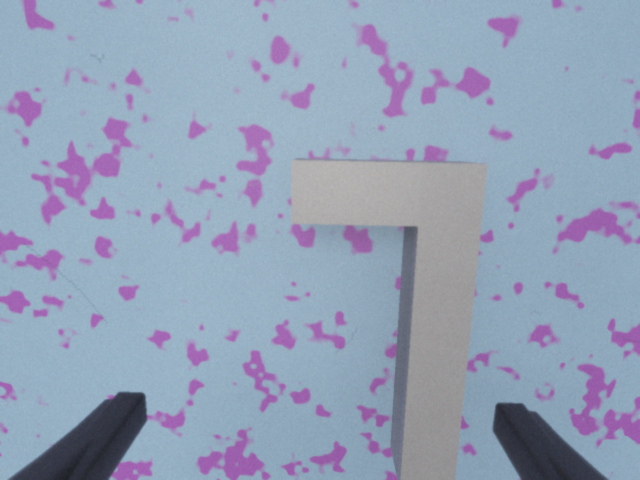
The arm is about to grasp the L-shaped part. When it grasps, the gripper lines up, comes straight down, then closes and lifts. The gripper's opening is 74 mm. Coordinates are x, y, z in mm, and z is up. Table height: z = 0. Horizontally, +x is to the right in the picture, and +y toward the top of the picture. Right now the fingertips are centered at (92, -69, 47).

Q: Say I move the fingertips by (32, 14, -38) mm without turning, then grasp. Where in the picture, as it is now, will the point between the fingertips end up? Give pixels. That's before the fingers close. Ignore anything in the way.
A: (429, 291)

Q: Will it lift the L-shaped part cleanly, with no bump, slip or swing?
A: Yes

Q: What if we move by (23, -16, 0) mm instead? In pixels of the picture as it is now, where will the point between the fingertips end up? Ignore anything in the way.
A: (423, 474)

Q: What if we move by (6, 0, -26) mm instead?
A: (343, 353)

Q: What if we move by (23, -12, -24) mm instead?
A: (405, 397)
